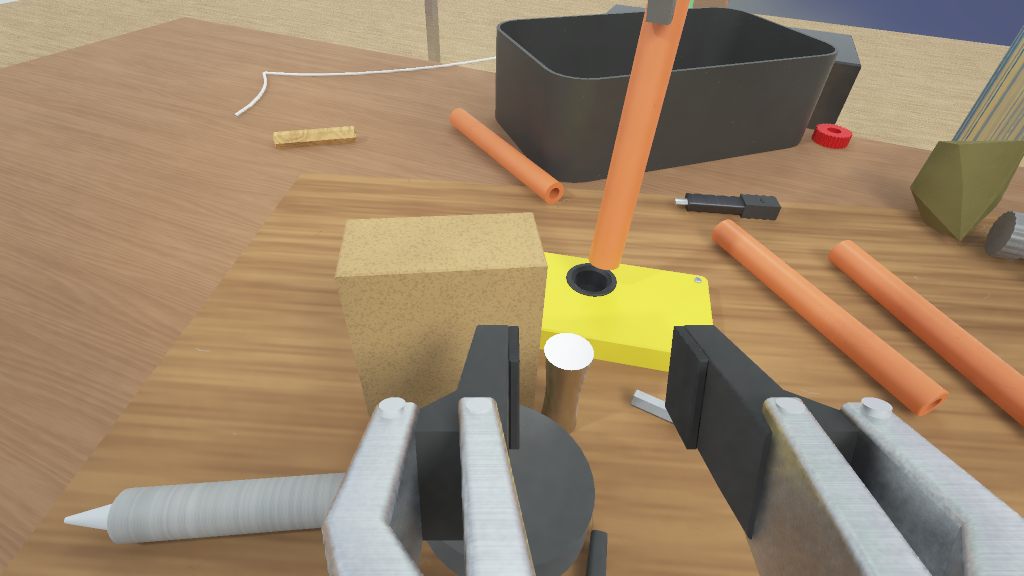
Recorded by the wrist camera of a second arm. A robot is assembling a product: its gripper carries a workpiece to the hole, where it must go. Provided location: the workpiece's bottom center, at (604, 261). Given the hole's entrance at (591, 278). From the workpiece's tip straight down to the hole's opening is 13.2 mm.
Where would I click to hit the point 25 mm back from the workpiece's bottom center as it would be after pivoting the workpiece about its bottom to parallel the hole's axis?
(612, 219)
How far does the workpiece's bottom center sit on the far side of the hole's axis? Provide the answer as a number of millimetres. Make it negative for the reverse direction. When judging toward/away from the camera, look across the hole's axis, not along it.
-1.8
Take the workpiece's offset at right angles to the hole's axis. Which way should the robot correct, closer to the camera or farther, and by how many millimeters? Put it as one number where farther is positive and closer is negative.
+1.8 mm
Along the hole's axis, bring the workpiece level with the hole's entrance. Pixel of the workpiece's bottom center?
(600, 282)
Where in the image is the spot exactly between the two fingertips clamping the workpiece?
(665, 17)
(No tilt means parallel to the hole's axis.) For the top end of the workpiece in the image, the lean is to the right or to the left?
right
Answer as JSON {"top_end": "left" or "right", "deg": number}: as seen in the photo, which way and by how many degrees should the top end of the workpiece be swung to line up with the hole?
{"top_end": "left", "deg": 3}
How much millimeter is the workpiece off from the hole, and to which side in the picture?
4.7 mm to the right
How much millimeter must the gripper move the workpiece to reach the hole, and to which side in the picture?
4.7 mm to the left
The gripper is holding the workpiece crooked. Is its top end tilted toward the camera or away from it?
away
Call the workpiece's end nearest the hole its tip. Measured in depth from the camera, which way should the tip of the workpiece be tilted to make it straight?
Away from the camera
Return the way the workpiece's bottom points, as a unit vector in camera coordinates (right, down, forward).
[-0.12, 0.83, 0.54]
